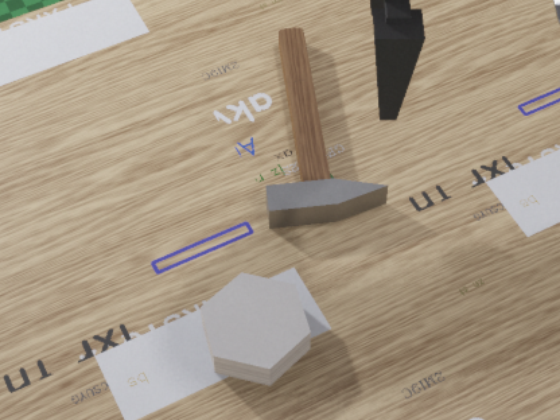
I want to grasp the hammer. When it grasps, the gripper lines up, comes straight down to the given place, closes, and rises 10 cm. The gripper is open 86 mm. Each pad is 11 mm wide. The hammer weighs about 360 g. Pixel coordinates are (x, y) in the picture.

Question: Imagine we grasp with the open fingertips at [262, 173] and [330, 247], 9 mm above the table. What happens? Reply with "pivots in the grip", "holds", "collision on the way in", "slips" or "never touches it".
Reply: holds
